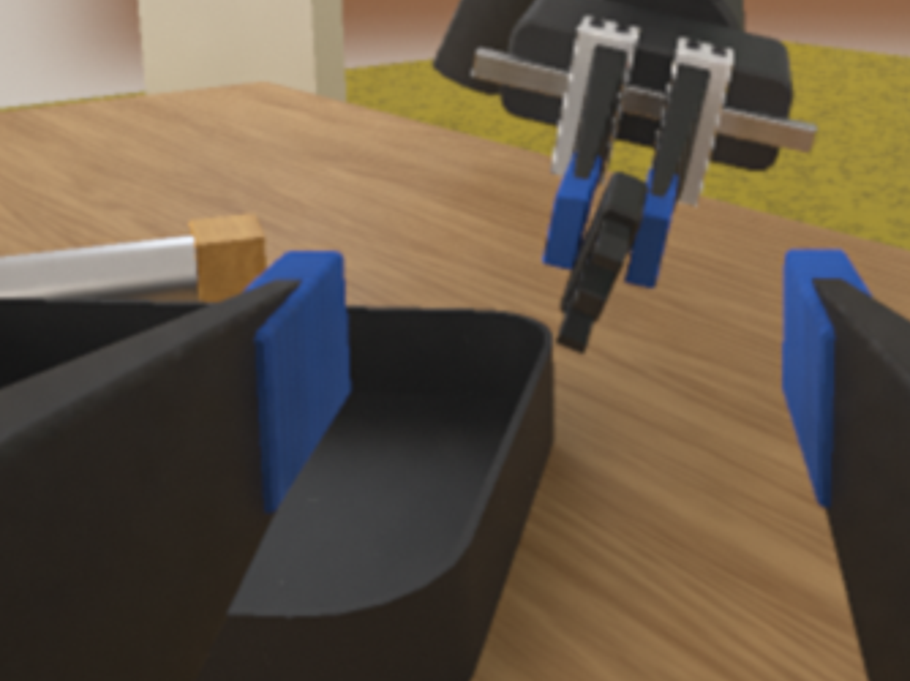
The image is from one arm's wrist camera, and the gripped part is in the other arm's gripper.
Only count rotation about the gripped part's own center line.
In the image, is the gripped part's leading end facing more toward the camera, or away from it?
Toward
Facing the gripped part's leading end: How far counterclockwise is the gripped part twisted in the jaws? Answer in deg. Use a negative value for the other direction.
-10
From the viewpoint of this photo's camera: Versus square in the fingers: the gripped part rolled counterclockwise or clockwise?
Clockwise
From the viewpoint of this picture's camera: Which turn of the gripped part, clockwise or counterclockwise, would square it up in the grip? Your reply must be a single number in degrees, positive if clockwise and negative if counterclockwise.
-10
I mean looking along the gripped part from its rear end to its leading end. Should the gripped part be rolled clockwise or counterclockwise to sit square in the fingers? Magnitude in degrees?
Clockwise, 10 degrees
